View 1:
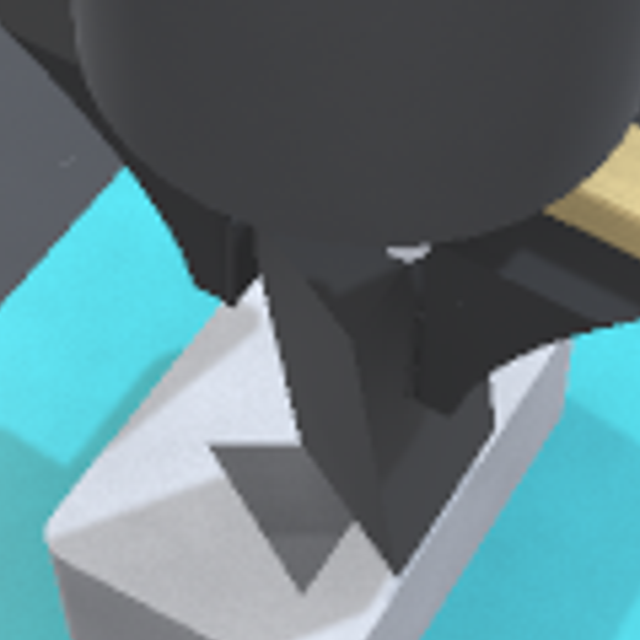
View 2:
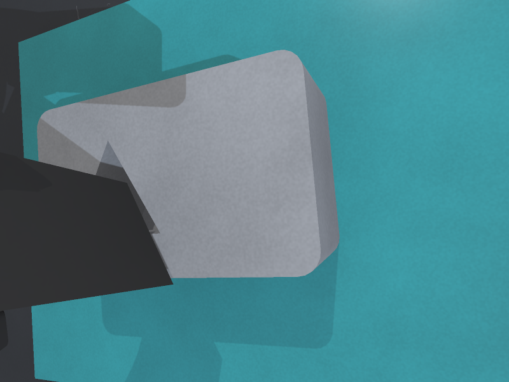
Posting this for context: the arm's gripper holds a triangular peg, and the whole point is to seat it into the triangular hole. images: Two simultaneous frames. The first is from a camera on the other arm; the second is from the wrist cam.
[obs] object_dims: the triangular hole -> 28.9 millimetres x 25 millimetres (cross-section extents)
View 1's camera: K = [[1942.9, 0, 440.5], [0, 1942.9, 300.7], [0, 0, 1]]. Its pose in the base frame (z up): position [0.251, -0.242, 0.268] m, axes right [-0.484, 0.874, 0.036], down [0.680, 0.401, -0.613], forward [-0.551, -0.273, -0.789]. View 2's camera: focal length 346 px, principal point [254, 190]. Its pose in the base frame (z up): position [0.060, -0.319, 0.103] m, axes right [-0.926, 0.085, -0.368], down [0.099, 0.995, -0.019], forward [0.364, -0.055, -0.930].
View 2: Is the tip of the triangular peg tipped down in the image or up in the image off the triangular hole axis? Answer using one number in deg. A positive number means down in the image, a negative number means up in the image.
7.8

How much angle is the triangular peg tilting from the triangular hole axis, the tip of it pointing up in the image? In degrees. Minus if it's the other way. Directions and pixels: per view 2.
-7.8

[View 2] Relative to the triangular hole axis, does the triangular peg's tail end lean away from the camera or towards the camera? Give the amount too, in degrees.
away, 0.6 degrees

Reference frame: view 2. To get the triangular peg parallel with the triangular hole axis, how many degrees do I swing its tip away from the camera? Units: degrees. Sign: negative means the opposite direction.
0.6

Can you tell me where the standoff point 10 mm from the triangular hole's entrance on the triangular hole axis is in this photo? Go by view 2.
[79, 204]

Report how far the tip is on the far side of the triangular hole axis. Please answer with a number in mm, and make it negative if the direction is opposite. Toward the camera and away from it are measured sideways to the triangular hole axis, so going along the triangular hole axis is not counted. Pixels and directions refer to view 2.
-6.2

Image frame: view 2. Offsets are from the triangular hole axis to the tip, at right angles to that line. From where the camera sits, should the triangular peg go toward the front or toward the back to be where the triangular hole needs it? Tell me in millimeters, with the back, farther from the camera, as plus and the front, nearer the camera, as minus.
+6.2 mm

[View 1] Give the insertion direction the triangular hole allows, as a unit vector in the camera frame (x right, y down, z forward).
[-0.04, 0.61, 0.79]

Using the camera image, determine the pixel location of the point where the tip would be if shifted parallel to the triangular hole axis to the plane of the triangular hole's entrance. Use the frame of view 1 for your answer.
[397, 494]

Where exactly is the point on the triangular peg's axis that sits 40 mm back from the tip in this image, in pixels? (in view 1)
[363, 296]

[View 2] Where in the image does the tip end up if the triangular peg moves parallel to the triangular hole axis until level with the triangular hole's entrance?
[134, 247]

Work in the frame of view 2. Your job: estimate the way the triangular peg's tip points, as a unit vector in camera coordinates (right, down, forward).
[0.39, 0.15, 0.91]

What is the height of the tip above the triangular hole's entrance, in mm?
3.4 mm

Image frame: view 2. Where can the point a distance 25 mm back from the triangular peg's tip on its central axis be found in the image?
[21, 249]

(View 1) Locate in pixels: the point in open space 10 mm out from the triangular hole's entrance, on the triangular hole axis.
[303, 454]

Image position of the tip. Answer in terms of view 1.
[397, 481]

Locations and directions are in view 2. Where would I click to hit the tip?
[124, 249]

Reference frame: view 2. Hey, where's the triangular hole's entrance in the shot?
[111, 204]

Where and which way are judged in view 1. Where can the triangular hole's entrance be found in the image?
[305, 493]

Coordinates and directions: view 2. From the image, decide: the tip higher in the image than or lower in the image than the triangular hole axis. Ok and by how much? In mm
lower, 11.5 mm
